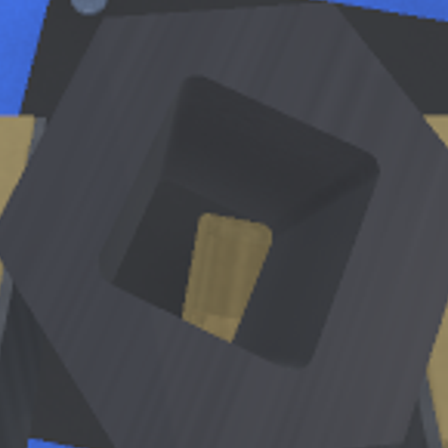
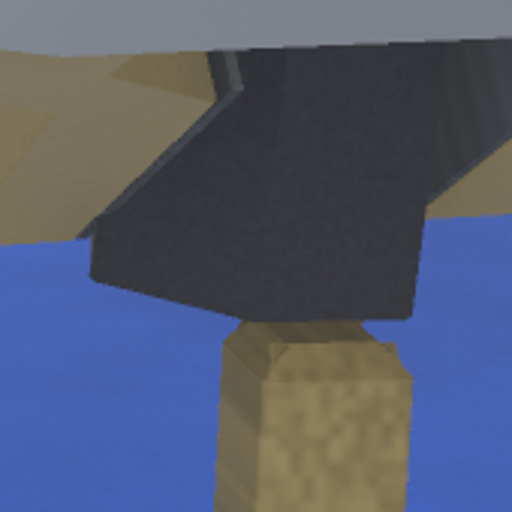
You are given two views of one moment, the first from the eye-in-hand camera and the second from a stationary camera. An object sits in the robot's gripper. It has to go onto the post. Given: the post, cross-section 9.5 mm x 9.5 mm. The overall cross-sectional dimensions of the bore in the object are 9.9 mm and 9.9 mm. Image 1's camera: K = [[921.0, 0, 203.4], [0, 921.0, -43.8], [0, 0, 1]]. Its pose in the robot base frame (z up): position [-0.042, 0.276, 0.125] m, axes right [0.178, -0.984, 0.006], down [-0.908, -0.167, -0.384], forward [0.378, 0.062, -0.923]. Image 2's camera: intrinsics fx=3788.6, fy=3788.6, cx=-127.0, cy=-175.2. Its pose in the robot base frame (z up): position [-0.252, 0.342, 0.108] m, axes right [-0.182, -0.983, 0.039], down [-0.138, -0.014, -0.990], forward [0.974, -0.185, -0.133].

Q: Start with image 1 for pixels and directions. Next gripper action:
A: Tilt the object's rear end 4.2° left, pivoting on its leading end. Roll it 13.9° counterclockwise, as seen from its rear end. Move the object 4.5 mm right and 1.1 mm down in the image. Then guide it straight on.

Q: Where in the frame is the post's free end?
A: x=249, y=281

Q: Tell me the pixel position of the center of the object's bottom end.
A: x=192, y=263

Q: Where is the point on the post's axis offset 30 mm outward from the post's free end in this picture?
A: x=280, y=245

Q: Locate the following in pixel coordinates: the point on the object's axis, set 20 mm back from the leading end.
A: x=216, y=240

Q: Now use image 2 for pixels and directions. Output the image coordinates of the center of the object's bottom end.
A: x=246, y=280

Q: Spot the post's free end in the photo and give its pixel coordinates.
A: x=318, y=329

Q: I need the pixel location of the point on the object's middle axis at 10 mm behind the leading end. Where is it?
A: x=266, y=117

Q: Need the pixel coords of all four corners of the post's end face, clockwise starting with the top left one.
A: x=238, y=313, x=360, y=311, x=400, y=346, x=274, y=347

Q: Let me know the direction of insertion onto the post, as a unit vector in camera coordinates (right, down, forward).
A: [-0.04, 0.99, 0.13]

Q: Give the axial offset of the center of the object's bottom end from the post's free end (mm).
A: 3.0

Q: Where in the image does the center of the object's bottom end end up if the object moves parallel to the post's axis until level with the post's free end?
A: x=243, y=329

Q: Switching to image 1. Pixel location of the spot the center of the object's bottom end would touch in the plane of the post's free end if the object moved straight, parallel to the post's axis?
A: x=192, y=266
